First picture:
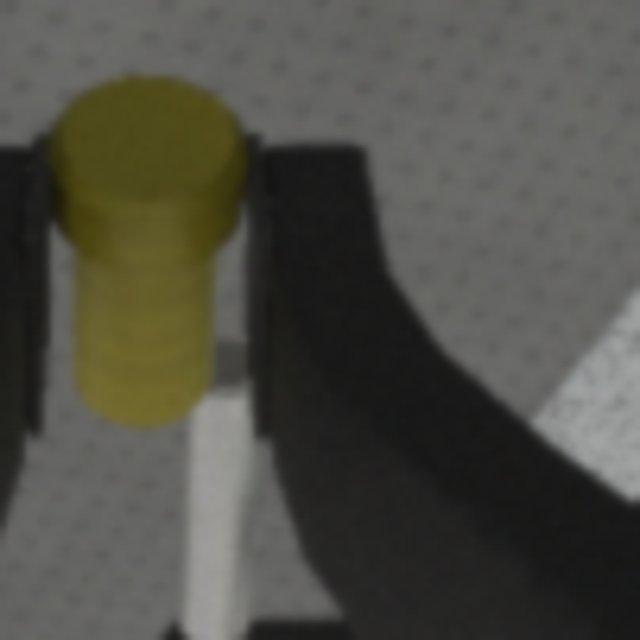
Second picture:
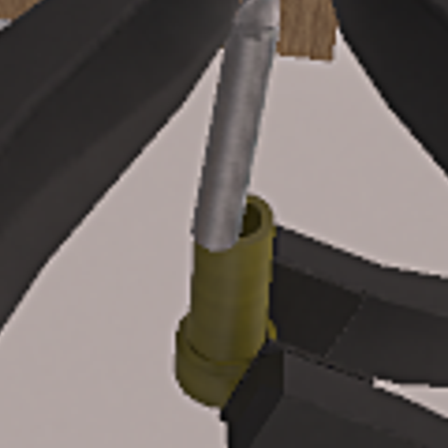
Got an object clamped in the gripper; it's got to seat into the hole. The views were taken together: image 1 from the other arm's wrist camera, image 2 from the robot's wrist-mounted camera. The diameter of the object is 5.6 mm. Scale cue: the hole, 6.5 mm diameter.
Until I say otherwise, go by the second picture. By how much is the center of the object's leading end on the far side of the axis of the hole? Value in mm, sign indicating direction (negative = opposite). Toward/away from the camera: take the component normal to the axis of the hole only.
-6.1
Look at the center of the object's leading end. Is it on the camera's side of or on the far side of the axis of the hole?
Camera's side
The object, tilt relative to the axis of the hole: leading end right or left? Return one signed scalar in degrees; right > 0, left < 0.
-6
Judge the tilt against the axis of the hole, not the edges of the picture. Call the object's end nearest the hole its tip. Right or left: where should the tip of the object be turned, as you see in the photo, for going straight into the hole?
right
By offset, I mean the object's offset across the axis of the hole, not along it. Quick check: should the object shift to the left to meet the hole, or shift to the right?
It should shift to the right.
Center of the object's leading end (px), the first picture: [227, 363]
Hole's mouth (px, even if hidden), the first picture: [142, 370]
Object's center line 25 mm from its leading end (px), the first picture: [215, 586]
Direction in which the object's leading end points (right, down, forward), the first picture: [0.02, -0.79, -0.61]
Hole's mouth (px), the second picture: [234, 217]
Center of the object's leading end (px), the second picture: [214, 236]
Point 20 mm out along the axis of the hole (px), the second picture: [244, 75]
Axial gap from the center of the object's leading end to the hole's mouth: 2.4 mm
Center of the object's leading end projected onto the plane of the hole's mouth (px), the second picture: [213, 253]
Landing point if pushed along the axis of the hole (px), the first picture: [228, 341]
